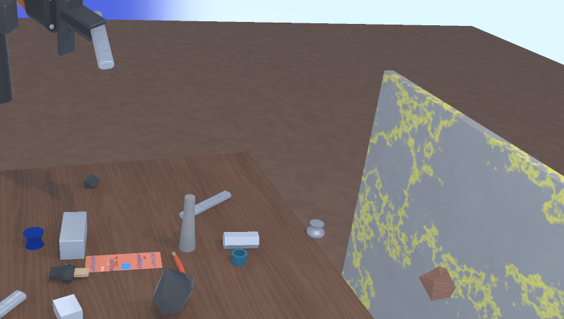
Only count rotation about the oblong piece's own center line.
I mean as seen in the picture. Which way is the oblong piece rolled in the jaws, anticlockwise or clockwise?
anticlockwise

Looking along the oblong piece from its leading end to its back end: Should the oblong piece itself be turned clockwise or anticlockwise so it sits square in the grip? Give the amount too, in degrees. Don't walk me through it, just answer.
clockwise, 8 deg

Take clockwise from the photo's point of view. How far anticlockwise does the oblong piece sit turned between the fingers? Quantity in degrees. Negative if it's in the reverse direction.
8

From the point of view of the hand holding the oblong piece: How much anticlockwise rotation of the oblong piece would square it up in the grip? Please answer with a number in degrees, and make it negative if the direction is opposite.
8
